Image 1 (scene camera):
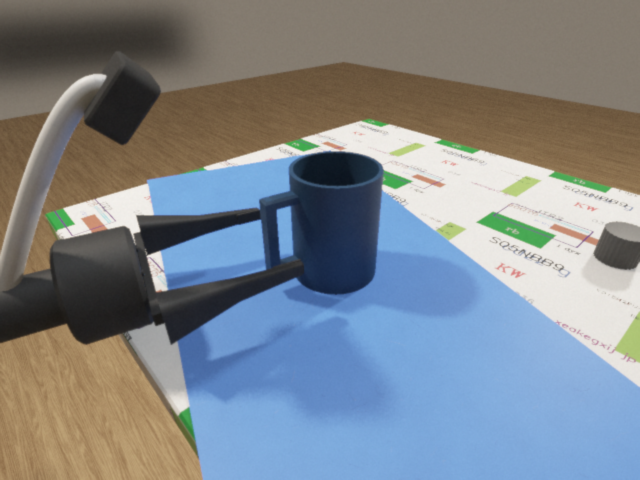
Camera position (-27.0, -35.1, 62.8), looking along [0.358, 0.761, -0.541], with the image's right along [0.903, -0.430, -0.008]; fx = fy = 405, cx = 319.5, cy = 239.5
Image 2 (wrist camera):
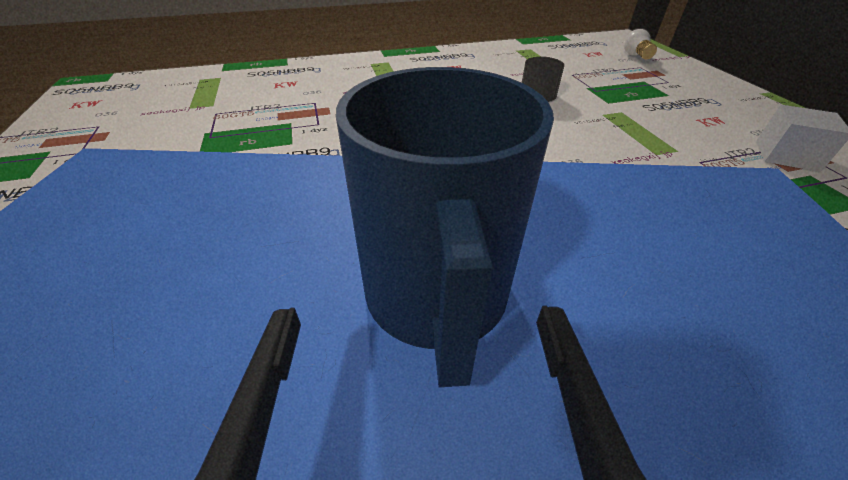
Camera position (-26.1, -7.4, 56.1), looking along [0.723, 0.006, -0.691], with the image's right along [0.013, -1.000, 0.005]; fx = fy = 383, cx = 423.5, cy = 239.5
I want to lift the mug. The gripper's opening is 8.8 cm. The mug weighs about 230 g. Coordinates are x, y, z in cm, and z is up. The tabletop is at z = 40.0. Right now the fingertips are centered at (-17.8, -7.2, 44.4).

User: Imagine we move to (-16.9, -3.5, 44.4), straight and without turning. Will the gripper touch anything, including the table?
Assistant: Yes.

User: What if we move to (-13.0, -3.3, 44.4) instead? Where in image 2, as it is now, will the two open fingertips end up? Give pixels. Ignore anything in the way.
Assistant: (238, 226) and (431, 225)

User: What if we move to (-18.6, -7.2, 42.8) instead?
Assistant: (302, 356) and (534, 354)

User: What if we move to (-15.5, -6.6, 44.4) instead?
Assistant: (297, 267) and (512, 266)

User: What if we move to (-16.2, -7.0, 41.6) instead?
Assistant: (315, 322) and (513, 320)

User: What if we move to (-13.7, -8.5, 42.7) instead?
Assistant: (355, 264) and (540, 263)

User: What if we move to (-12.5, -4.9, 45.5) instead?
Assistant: (271, 200) and (468, 199)
